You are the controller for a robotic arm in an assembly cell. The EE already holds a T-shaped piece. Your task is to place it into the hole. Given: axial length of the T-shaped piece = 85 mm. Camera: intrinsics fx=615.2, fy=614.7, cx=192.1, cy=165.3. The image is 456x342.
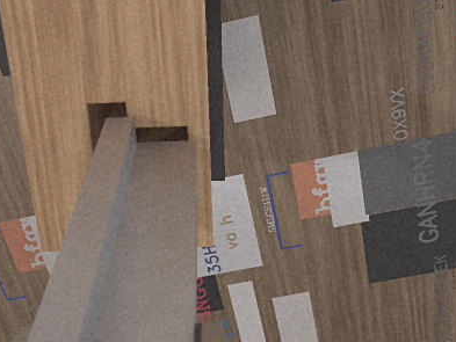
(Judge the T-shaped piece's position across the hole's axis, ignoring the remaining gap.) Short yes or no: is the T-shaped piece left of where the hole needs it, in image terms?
No
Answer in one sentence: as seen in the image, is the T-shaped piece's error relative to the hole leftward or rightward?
Its error is rightward.
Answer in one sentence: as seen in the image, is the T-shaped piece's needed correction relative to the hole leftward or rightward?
Its needed correction is leftward.
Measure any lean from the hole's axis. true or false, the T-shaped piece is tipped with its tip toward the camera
true
